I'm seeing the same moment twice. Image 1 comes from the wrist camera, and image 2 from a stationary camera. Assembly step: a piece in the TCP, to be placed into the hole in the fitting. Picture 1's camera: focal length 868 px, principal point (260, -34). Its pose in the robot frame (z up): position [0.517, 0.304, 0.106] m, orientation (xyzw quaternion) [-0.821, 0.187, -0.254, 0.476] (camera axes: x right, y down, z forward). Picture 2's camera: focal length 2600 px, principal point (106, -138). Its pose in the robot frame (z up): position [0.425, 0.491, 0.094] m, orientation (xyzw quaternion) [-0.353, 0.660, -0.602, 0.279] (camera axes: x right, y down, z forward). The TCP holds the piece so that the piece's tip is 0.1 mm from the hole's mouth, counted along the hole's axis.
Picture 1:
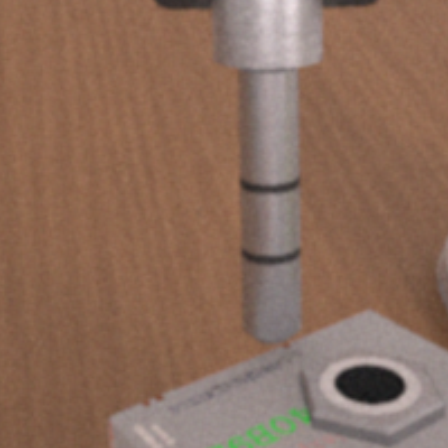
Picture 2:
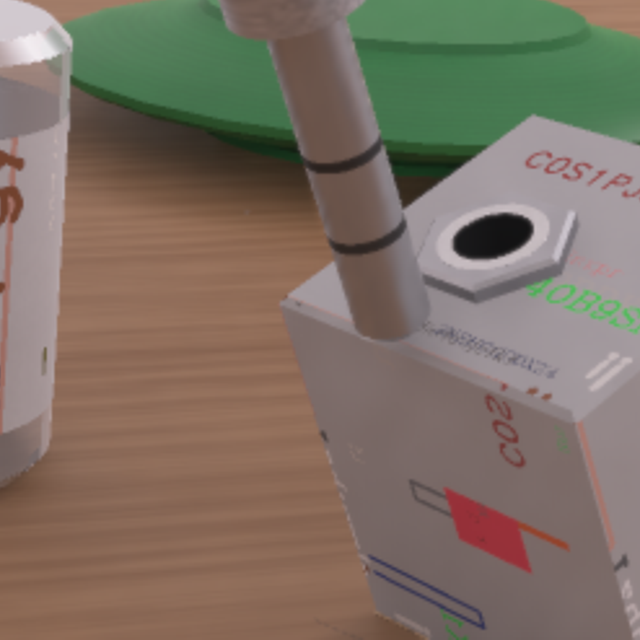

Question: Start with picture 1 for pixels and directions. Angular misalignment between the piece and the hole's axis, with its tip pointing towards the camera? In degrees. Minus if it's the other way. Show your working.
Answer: If it were straight, the piece would be seen about 62° from end-on
It's seen about 62° from end-on
Its rear end leans 62 - 62 = 0°
So: 0
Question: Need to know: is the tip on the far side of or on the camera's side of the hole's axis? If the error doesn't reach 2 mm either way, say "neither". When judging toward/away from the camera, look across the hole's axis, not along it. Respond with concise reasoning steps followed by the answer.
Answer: Picture 1: tip at (271, 333), hole at (369, 384)
Picture 2: tip at (395, 325), hole at (492, 236)
Let g be the gap along the axis, d the offset away from picture 1's camera, and s the offset to the right in picture 1
s ≈ -9.9 mm
In picture 1 it looks 4.4 mm out along the axis: 0.86 g + 0.51 d + 0.03 s = 4.4
In picture 2 it looks -9.4 mm across the axis (right is positive): -1.0 d + 0.04 s = -9.4
Solving: g = 0.1 mm, d = 9.0 mm
So: far side
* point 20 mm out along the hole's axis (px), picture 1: (369, 182)
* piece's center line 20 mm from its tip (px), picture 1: (269, 151)
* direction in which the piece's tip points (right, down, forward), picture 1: [0.02, 1.00, 0.09]
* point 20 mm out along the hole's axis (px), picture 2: (434, 29)
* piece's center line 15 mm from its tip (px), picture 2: (347, 167)
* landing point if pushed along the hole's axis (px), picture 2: (395, 327)
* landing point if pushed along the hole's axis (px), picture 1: (271, 334)
